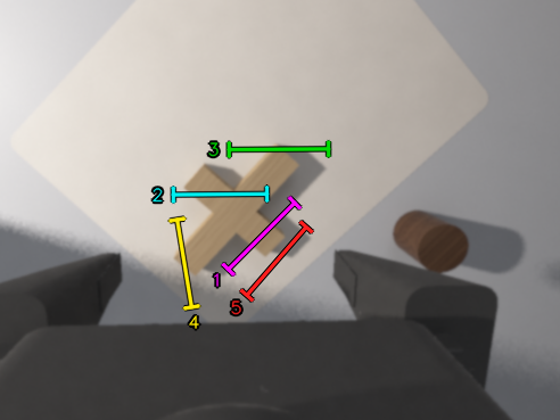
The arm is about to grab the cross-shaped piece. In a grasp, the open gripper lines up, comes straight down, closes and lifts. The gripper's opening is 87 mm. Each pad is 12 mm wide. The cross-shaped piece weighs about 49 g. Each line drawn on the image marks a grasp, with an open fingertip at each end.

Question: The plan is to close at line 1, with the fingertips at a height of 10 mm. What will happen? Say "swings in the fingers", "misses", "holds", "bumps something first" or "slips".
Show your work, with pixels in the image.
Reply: Open fingertips: [228, 269] and [294, 202]
Way in: clear.
The fingers overlap it by 6 mm from their tips.
Width at the pads: 25 mm
Once gripped, the pads press on it head-on.
Weight: about 49 g
Center of mass: [234, 210], 34 mm horizontally from the middle of where it's gripped
The pads can hold that.
Answer: holds
